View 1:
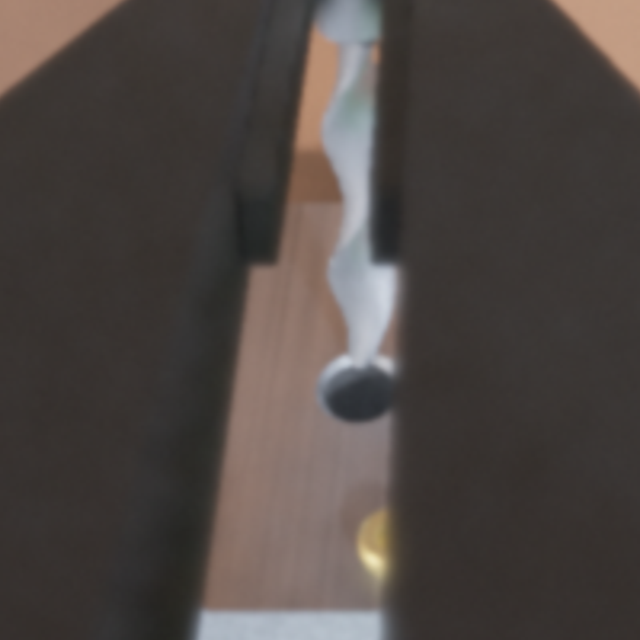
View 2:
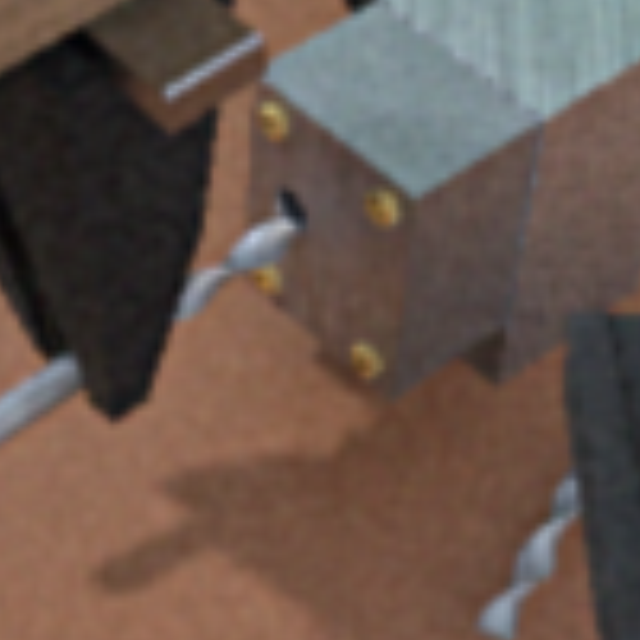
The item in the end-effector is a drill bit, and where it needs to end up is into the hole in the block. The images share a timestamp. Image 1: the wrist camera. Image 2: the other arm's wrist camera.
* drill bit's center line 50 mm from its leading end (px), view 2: (14, 412)
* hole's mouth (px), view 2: (290, 210)
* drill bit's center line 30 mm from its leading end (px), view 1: (353, 51)
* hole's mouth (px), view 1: (359, 387)
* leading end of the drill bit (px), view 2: (286, 231)
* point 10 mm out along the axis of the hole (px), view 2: (240, 241)
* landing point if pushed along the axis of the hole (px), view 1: (364, 349)
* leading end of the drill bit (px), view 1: (363, 345)
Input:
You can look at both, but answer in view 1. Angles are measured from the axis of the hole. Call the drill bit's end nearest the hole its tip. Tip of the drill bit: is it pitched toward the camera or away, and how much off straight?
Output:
Toward, 6°
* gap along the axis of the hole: 0 mm
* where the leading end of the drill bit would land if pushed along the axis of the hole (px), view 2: (289, 230)
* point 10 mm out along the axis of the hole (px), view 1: (349, 306)
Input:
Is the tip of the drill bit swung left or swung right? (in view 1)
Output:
It's swung left.
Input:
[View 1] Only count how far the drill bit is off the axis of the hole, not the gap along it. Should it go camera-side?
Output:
Yes.
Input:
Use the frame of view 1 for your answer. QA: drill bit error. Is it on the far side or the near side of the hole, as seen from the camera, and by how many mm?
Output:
Far side, 4 mm
